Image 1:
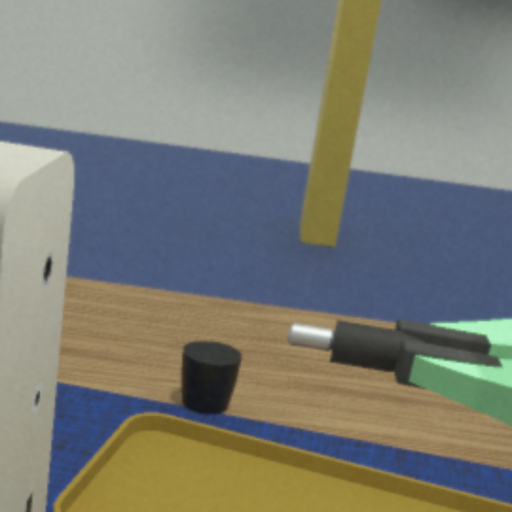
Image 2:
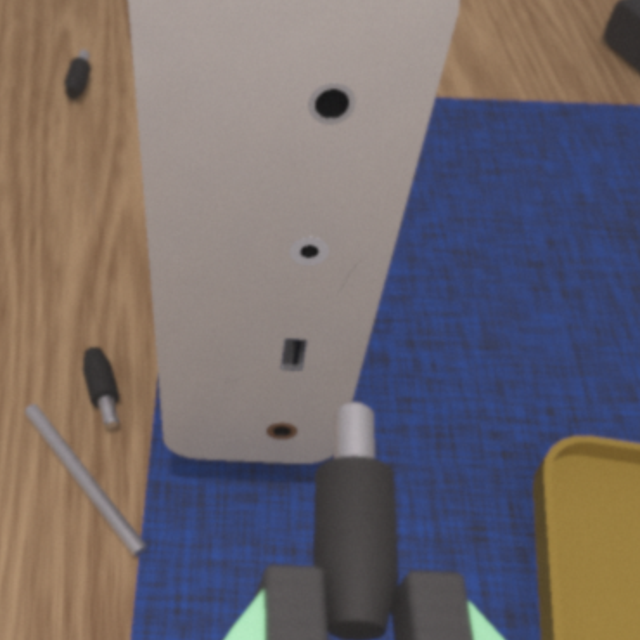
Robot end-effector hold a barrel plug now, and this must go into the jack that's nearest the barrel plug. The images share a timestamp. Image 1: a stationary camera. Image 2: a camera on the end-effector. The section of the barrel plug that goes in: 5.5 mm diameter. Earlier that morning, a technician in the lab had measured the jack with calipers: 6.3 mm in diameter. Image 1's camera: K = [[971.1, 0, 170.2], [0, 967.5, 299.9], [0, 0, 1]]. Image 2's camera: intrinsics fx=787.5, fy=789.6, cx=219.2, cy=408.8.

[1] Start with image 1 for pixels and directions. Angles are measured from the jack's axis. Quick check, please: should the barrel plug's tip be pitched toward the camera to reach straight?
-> Yes

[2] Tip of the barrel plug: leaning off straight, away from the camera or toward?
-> Away

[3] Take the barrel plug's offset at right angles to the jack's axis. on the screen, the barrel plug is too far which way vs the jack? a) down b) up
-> a

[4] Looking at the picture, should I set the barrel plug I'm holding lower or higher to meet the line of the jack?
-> higher

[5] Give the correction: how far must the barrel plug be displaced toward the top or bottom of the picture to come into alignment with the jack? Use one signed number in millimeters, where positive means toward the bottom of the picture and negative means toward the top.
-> -5 mm

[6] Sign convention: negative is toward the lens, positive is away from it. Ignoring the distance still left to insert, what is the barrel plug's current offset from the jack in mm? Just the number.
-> 4

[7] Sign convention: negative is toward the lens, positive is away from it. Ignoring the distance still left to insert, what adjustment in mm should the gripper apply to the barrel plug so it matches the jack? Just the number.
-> -4
